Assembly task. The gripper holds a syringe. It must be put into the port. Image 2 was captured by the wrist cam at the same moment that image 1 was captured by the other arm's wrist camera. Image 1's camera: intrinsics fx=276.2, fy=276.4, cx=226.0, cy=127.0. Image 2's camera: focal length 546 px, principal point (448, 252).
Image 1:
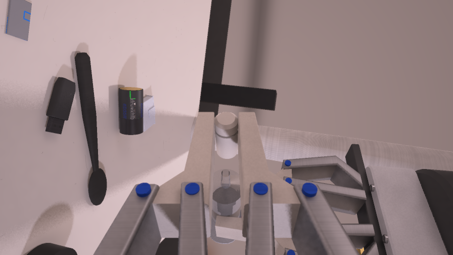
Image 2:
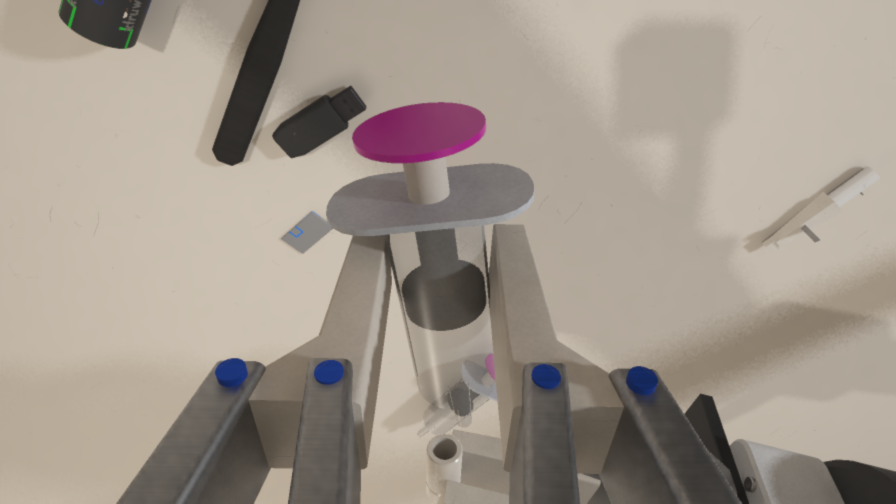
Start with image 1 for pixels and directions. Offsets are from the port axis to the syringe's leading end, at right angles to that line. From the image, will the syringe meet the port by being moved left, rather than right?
No
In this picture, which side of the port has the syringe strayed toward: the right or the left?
It has strayed toward the left.
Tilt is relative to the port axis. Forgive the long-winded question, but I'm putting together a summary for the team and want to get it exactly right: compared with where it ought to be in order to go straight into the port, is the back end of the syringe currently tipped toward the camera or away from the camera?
Away
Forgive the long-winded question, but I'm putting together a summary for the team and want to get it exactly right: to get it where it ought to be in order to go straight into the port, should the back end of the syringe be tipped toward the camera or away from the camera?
Toward
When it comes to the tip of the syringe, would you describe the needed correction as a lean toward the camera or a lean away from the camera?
Away
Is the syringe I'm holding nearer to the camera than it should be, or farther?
It's nearer than it should be.
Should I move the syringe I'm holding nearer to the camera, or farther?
I should move it farther.
